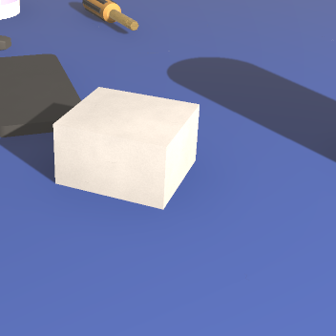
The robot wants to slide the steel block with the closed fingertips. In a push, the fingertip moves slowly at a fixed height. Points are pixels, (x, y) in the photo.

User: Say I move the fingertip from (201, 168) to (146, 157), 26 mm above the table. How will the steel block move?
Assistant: It slides, and turns clockwise by about 15° (seen from above).

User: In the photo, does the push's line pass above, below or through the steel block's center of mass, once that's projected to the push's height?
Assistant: Below it

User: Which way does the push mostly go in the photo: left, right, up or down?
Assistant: left
